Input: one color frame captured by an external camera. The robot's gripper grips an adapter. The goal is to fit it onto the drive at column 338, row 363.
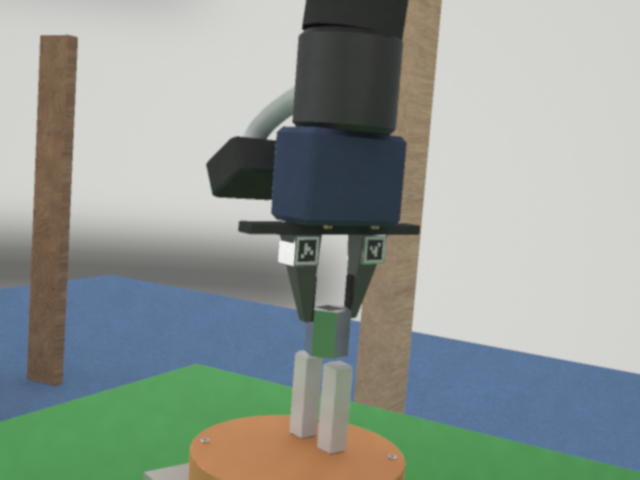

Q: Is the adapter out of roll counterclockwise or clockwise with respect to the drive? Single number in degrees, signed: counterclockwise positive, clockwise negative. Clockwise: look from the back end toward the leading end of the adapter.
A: 11

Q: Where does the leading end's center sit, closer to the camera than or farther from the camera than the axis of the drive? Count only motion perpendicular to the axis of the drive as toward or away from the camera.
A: closer

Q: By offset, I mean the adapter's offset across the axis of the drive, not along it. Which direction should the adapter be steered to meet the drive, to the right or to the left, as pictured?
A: It should be steered to the right.

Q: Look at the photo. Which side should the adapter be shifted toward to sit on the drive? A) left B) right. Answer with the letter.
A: B
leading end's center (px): (325, 353)
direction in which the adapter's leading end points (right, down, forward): [-0.08, 0.99, 0.10]
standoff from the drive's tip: 7.0 mm
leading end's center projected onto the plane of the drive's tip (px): (324, 365)
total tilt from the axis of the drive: 0°
